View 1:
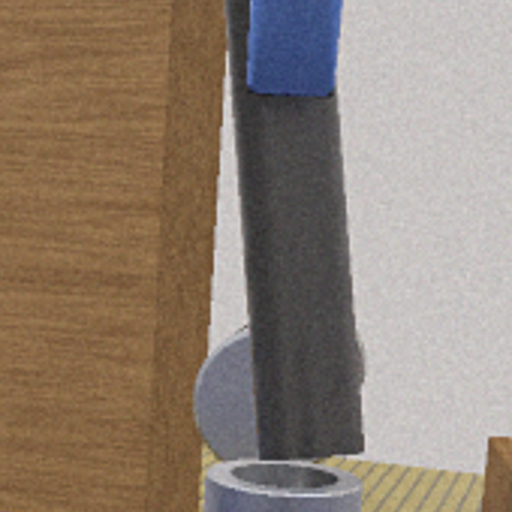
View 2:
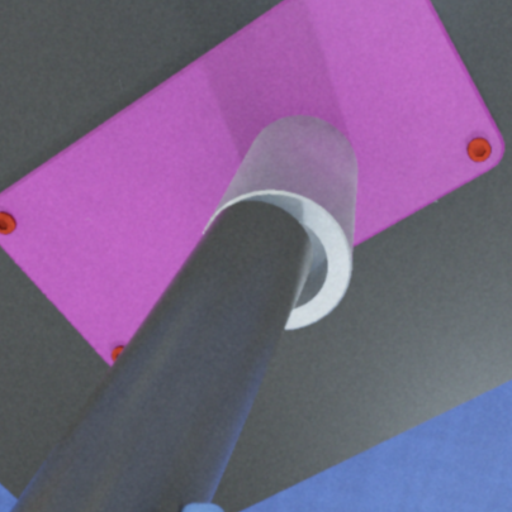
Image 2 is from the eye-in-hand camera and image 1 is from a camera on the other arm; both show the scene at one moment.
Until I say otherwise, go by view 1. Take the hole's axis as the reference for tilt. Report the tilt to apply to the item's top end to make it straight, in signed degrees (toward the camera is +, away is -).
+9°

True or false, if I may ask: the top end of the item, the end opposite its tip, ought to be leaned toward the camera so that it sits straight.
True

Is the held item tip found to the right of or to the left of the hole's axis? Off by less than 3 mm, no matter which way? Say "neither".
Right

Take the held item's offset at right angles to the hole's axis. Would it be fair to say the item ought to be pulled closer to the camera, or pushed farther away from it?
pulled

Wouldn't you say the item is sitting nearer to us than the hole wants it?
No

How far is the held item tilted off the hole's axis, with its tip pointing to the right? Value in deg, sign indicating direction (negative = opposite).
8

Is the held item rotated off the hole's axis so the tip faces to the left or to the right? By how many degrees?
8 deg right
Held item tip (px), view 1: (311, 456)
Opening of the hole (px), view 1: (284, 475)
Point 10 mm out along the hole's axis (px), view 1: (288, 411)
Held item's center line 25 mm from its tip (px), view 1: (299, 294)
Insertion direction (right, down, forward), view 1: [-0.05, 0.98, 0.19]
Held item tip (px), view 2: (260, 248)
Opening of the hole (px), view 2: (275, 264)
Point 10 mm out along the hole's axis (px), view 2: (267, 292)
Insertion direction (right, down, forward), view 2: [0.00, -0.46, 0.89]
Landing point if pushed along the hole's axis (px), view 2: (263, 241)
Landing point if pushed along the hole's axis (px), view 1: (310, 475)

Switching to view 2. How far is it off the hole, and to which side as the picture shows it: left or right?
3 mm to the left
